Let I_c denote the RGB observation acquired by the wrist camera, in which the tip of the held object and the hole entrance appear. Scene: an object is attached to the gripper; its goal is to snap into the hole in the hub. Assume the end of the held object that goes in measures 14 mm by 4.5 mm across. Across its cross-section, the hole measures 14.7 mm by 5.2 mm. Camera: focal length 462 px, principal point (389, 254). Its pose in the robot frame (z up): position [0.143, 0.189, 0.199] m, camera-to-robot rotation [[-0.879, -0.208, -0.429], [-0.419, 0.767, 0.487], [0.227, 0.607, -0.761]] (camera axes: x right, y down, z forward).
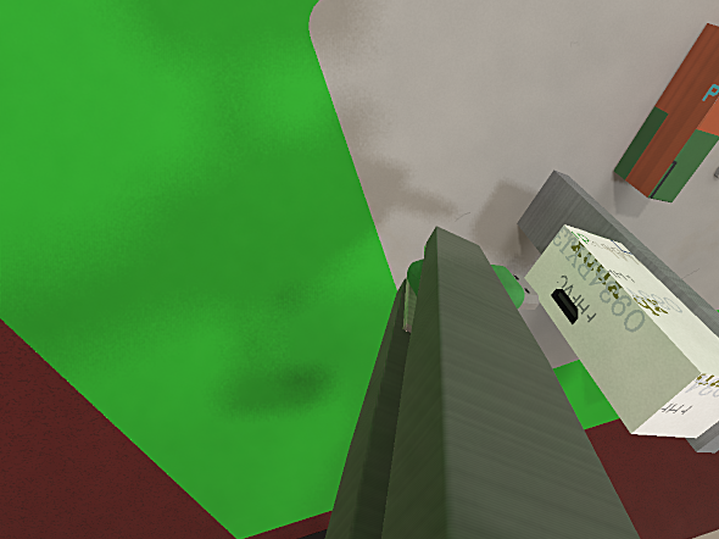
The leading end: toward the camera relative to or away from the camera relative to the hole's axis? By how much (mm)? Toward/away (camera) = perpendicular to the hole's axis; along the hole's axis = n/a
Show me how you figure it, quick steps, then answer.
Leading end at (526, 289), hole at (565, 304)
Gap along the axis ≈ 15.7 mm
Pushed straight in, it lands at (560, 297)
Its miss has a component of 6.1 px away from the camera
Scale that way ≈ 2.27 px/mm
Offset = 6.1 / 2.27 = 2.7 mm
So: 2.7 mm away
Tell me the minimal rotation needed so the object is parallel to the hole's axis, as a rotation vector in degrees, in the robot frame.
[0, 9, -1]
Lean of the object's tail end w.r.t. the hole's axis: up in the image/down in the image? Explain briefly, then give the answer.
Leading end at (526, 289)
30 mm back along its center line: (458, 283)
If it were straight, that would be at (452, 272)
The difference has a component of 9.6 px down in the image
At about 3.34 px/mm, that's 9.6 / 3.34 = 2.9 mm
Its tail end leans asin(2.9 / 30) = 6° that way, so its leading end points up in the image
So: down
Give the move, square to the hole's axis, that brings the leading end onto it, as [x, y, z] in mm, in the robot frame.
[0.0, 0.0, 3.2]
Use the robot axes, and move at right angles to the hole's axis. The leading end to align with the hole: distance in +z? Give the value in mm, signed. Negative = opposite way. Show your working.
Move down in the image ≈ 1.8 mm, along [0.00, 0.83, 0.55]
Move away from the camera ≈ -2.7 mm, along [0.00, 0.55, -0.83]
z: 1.8 × 0.55 + -2.7 × -0.83 = 3.2 mm
So: 3.2
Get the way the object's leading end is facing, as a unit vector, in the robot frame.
[-0.99, -0.01, -0.16]
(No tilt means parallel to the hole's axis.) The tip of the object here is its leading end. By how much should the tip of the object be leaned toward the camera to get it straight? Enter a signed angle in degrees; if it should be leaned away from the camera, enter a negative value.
7°
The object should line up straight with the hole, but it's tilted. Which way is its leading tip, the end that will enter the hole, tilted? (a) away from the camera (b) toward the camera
a
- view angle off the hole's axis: 43 degrees
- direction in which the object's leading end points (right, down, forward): [0.84, 0.10, 0.54]
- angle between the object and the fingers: 62 degrees
